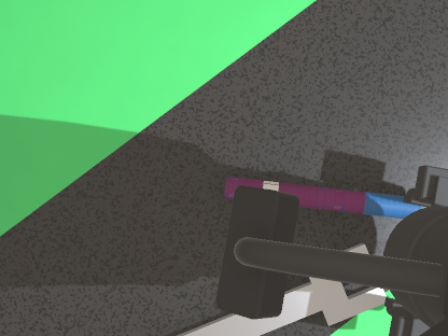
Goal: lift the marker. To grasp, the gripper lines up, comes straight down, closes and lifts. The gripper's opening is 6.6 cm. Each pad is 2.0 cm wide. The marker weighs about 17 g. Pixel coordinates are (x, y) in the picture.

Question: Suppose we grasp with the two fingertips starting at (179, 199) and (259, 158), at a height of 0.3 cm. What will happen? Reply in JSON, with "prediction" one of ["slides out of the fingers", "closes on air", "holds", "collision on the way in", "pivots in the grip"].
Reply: {"prediction": "slides out of the fingers"}
